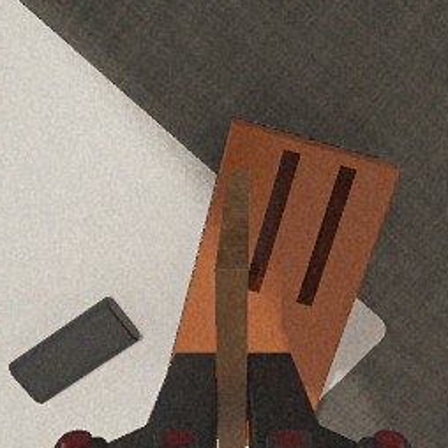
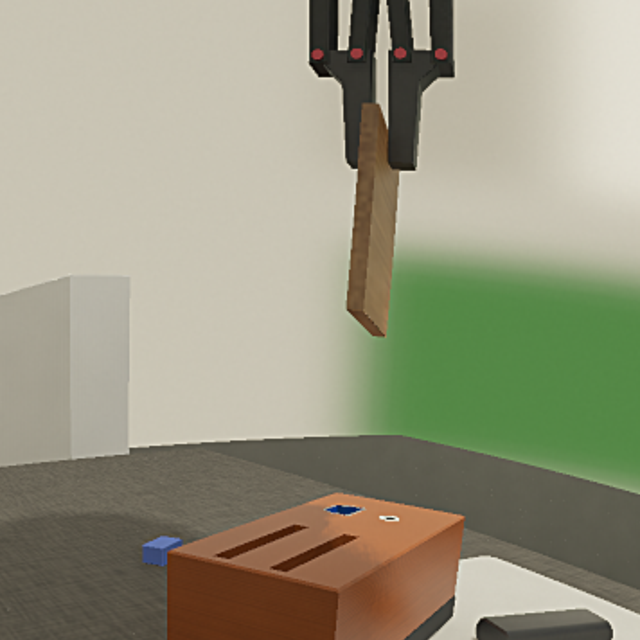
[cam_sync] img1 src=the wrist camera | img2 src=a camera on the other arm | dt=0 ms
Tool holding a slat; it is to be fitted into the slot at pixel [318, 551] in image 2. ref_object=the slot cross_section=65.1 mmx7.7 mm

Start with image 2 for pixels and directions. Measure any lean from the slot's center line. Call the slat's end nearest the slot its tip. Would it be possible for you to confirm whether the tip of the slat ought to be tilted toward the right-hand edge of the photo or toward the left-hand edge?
It ought to be tilted toward the right-hand edge.
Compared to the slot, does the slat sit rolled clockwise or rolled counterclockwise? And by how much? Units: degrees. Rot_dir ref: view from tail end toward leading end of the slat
counterclockwise, 15°
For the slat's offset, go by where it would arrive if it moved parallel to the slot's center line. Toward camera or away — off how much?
5.4 mm toward the camera.
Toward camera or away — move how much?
5.4 mm away from the camera.
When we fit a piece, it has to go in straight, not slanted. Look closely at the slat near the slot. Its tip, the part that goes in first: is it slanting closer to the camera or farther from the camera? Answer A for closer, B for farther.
A
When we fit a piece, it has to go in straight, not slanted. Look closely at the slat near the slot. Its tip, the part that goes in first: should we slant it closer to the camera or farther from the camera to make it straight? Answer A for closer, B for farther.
B
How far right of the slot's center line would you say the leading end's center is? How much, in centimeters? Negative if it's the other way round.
1.42
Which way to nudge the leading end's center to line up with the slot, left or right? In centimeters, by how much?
left, 1.42 cm
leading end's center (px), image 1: (238, 271)
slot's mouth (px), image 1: (271, 224)
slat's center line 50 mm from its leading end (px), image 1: (235, 349)
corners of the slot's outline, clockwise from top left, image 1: (283, 149), (301, 153), (259, 293), (243, 289)
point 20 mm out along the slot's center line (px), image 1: (273, 233)
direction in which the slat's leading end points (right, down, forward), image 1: [0.03, -0.47, 0.88]
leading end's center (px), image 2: (368, 325)
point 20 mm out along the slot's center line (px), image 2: (321, 503)
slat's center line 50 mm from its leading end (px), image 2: (378, 201)
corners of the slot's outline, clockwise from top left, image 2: (268, 568), (344, 534), (359, 537), (286, 572)
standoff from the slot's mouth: 9.19 cm
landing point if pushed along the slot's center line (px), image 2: (352, 557)
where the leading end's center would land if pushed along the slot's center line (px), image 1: (237, 217)
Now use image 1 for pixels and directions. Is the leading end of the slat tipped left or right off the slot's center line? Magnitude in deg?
right, 1°
